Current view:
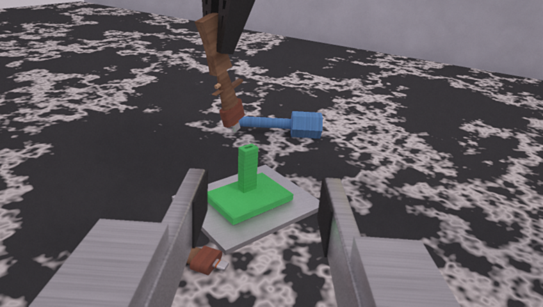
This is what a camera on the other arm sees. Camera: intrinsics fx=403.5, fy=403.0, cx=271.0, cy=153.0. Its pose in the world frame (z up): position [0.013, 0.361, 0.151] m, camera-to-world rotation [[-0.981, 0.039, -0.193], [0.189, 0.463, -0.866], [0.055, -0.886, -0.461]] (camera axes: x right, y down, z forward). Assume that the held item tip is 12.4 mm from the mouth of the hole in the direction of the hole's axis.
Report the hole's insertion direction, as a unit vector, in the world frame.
[0.00, 0.00, -1.00]
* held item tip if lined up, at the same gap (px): (249, 128)

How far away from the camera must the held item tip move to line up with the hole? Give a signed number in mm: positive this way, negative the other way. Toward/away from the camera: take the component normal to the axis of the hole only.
2.0

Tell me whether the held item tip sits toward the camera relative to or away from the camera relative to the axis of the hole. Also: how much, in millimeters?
toward, 2.0 mm
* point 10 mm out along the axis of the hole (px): (248, 132)

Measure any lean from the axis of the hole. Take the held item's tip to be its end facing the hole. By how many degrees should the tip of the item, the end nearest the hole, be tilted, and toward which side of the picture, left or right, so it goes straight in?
13° to the left

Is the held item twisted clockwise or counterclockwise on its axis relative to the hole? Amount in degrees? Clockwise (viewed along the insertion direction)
Unclear from this view: probably between 21° clockwise and 29° counterclockwise. I'd look again from closer, or from another side.

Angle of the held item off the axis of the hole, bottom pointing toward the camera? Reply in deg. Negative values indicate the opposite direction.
-9

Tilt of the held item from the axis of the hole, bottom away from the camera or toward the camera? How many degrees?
away, 9°

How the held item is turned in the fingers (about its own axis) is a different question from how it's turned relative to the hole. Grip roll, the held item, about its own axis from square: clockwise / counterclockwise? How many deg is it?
Hard to tell from this view: probably between 16° clockwise and 33° counterclockwise. A closer look or another angle would help.

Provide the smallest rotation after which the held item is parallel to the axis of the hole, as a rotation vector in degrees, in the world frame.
[7, -14, 0]
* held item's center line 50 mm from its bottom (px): (215, 50)
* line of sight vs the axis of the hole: 63°
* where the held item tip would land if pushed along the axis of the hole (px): (236, 148)

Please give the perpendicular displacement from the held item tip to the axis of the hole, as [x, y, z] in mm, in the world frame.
[-7.5, -1.0, 0.0]
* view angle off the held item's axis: 58°
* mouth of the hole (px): (248, 147)
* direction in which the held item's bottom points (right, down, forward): [0.17, 0.79, 0.59]

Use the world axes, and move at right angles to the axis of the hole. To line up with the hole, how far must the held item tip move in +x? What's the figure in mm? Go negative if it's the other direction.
-7.5
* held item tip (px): (236, 129)
